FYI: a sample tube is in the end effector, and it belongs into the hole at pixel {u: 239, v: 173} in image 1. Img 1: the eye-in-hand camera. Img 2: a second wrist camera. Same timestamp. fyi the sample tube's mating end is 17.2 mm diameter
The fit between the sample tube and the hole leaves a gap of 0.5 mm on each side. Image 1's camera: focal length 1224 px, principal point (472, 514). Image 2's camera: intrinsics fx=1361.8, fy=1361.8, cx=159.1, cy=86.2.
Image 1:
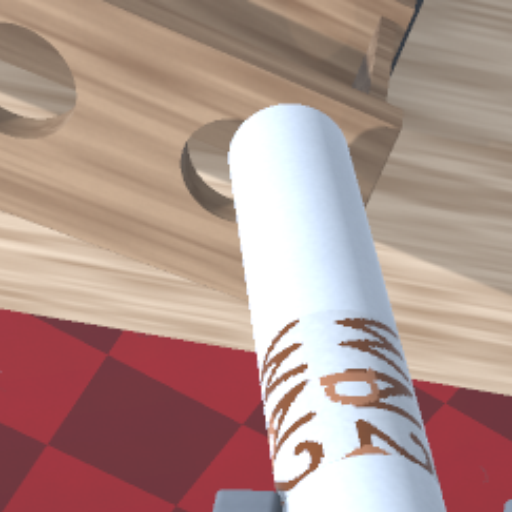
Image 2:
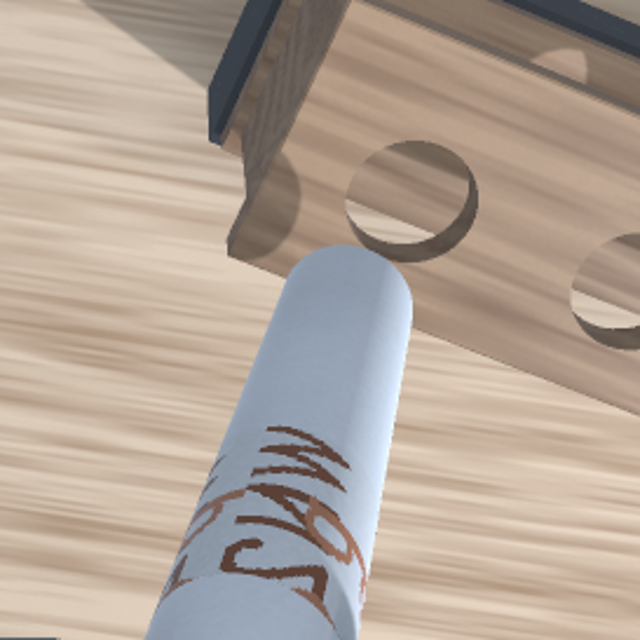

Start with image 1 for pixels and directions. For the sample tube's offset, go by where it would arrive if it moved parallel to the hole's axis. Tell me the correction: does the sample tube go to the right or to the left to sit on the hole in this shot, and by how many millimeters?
To the left, 6.3 millimeters
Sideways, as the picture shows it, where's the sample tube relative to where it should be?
Too far right
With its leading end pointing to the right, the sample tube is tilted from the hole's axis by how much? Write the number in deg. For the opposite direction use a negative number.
-13
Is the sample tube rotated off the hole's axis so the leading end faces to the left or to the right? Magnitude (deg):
left, 13°
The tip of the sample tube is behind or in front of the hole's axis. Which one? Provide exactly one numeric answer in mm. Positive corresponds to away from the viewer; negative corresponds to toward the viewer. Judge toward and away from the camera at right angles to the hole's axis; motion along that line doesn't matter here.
-12.1
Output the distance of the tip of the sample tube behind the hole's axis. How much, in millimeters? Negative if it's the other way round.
-12.1
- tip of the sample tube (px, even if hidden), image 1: (288, 155)
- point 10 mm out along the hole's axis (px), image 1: (229, 207)
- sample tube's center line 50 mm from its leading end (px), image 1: (335, 380)
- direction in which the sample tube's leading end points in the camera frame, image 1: [-0.21, -0.72, 0.66]
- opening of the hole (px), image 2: (411, 202)
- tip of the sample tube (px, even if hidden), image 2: (347, 302)
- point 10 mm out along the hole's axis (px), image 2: (423, 232)
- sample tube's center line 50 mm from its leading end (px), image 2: (287, 516)
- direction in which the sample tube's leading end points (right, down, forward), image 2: [0.25, -0.27, 0.93]
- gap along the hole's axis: 11.1 mm
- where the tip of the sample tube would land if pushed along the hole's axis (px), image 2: (339, 266)
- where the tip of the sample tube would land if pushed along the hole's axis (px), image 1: (297, 118)
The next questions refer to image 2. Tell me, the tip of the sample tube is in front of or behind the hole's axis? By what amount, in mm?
behind, 6.2 mm
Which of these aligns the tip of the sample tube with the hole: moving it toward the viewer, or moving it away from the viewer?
toward
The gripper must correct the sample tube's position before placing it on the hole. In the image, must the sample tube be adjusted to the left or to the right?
To the right
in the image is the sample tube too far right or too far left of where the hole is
too far left
